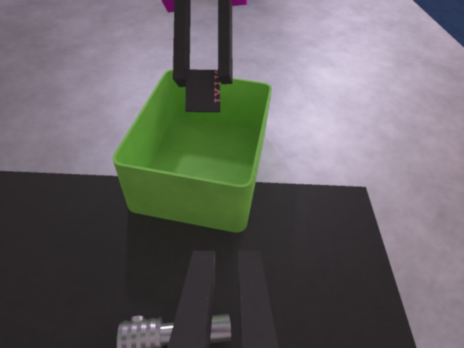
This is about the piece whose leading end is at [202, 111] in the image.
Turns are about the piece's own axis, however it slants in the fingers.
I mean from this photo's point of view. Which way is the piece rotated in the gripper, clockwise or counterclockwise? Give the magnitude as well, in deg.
clockwise, 11.5 degrees

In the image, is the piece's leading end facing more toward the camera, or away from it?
toward

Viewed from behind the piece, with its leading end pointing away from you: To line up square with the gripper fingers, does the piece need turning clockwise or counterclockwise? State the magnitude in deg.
clockwise, 11.5 degrees

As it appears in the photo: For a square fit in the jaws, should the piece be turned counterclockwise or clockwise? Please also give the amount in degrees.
counterclockwise, 11.5 degrees
